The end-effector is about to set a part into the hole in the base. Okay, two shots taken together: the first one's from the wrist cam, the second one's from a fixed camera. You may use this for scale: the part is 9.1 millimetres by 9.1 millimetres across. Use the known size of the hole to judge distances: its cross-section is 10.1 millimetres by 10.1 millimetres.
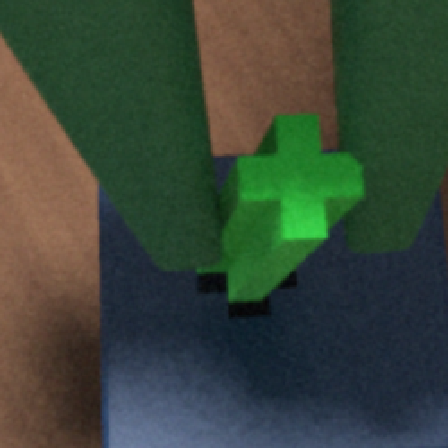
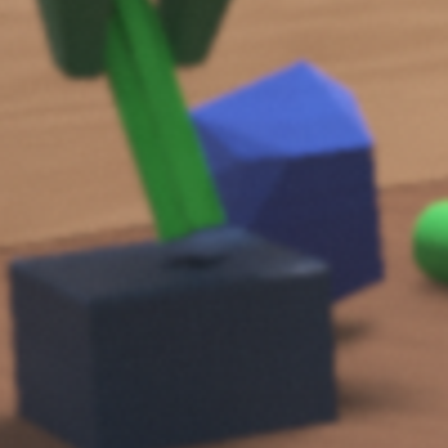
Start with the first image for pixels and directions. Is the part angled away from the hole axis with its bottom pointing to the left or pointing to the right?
Left

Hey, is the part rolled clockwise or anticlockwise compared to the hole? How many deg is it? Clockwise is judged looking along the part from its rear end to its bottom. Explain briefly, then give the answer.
Across its bottom, its midline runs from (195, 257) to (287, 253)
Matched to the hole, that would run from (195, 255) to (287, 254)
So it's rolled about 1° anticlockwise
=> Anticlockwise, 1 deg

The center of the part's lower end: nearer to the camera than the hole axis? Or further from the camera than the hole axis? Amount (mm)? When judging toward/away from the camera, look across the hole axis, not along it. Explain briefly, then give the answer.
The first image: bottom at (241, 255), hole at (246, 272)
The second image: bottom at (193, 232), hole at (193, 262)
Let g be the gap along the axis, d the offset away from the first image's camera, and s the offset to the right in the first image
s ≈ -0.2 mm
In the first image it looks 1.7 mm out along the axis: 0.45 g + 0.89 d = 1.7
In the second image it looks 4.2 mm out along the axis: 0.98 g - 0.17 d - 0.08 s = 4.2
Solving: g = 4.2 mm, d = -0.2 mm
=> Nearer, 0.2 mm

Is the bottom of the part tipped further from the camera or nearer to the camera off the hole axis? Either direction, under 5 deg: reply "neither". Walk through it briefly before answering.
Bottom at (241, 255)
30 mm back along its center line: (282, 200)
If it were straight, that would be at (217, 83)
The difference has a component of 111.0 px nearer to the camera
At about 10.96 px/mm, that's 111.0 / 10.96 = 10.1 mm
Its rear end leans asin(10.1 / 30) = 20° that way, so its bottom points further from the camera
=> Further
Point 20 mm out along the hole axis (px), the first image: (232, 171)
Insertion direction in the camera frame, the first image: [-0.01, 0.33, 0.94]
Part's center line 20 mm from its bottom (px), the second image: (148, 98)
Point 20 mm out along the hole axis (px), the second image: (185, 122)
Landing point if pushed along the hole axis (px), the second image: (194, 261)
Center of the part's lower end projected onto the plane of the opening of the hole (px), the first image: (244, 274)
